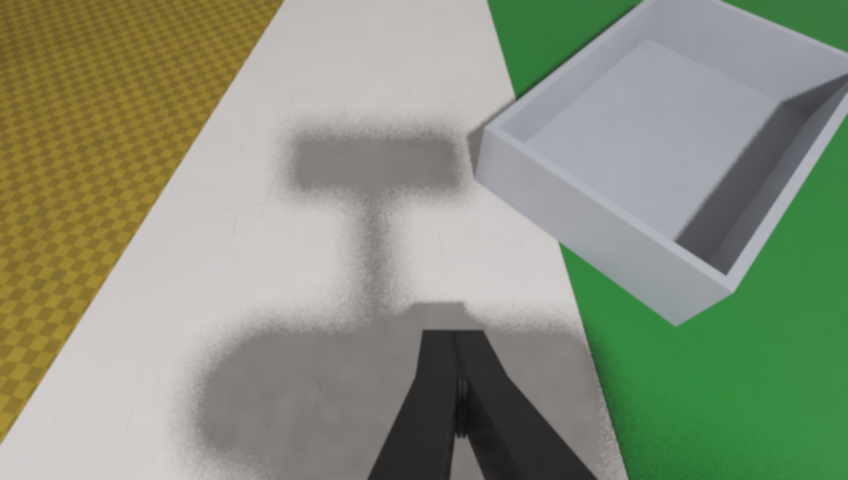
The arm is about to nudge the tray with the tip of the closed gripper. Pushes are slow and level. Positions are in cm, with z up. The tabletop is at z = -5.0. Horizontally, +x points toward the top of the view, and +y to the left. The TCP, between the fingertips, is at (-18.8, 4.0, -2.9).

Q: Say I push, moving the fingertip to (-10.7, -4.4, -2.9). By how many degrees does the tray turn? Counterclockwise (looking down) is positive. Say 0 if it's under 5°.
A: 0
